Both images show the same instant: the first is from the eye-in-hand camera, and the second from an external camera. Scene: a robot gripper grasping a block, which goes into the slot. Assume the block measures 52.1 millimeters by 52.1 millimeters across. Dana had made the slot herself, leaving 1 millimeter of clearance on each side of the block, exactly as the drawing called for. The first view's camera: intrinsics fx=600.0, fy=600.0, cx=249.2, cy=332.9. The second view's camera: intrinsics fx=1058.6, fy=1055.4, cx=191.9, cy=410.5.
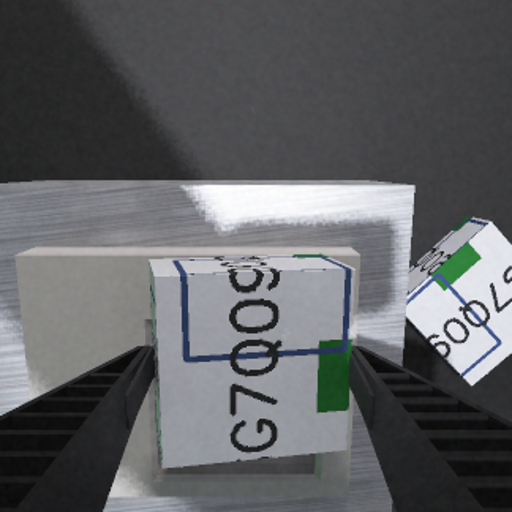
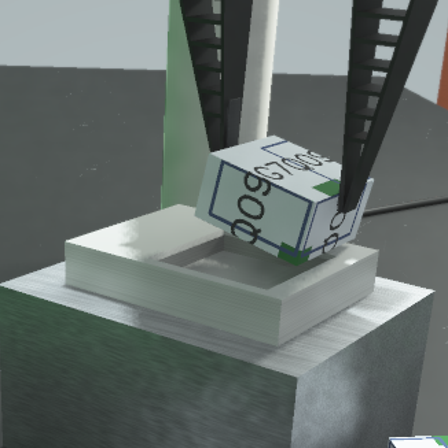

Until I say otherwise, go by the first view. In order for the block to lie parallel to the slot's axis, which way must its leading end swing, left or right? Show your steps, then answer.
Leading end at (237, 340)
20 mm back along its center line: (251, 360)
If it were straight, that would be at (236, 360)
The difference has a component of 14.9 px right
At about 3.62 px/mm, that's 14.9 / 3.62 = 4.1 mm
Its tail end leans asin(4.1 / 20) = 12° that way, so its leading end points left
Final answer: Right
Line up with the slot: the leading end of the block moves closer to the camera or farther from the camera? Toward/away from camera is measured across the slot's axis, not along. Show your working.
The first view: leading end at (237, 340), slot at (236, 403)
The second view: leading end at (276, 227), slot at (243, 256)
Let g be the gap along the axis, d the offset away from the first view's camera, and s the offset to the right in the first view
s ≈ -0.7 mm
In the first view it looks -19.3 mm out along the axis: 0.38 g + 0.93 d = -19.3
In the second view it looks 13.5 mm out along the axis: 0.95 g - 0.25 d - 0.17 s = 13.5
Solving: g = 7.8 mm, d = -23.9 mm
Final answer: Farther
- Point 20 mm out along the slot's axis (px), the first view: (234, 429)
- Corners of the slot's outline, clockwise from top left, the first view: (151, 324), (320, 324), (315, 477), (157, 477)
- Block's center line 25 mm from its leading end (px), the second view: (291, 173)
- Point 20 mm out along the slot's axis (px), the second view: (247, 210)
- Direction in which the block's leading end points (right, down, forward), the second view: [-0.22, 0.82, 0.53]
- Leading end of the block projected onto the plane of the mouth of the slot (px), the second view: (274, 244)
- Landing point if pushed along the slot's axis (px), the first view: (238, 333)
